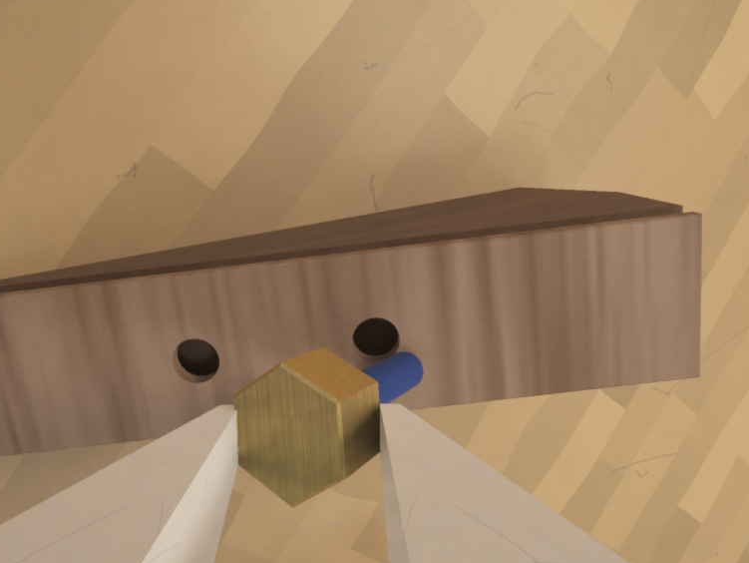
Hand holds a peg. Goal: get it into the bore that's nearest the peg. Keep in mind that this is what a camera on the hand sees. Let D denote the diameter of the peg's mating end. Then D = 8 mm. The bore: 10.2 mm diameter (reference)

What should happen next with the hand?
Tilt the peg's rear end 25 degrees to the right and 14 degrees away from the viewer, pivoting on its leading end. Shift the peg 5.0 mm to the left and 7.1 mm toward the viewer. Then slide it straight in.
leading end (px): [405, 370]
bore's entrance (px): [376, 340]
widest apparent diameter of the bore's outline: 47 px
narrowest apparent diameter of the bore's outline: 45 px
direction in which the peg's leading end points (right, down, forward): [0.46, -0.07, 0.89]
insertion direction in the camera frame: [-0.01, -0.23, 0.97]
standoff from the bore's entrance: 2.1 mm
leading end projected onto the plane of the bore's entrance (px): [404, 366]
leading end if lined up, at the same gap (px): [376, 343]
